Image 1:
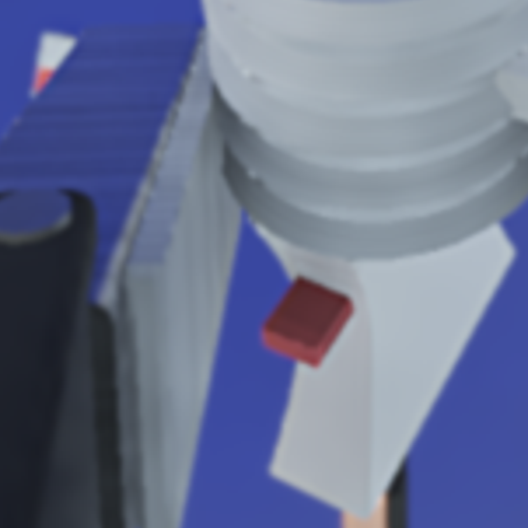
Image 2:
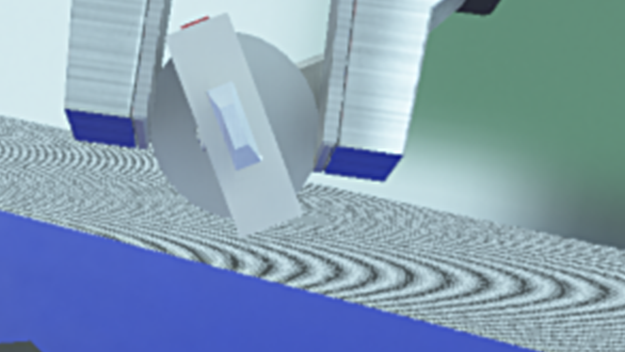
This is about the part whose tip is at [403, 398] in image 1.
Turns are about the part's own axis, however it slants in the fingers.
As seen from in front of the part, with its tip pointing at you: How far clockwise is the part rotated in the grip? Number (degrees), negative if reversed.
-28
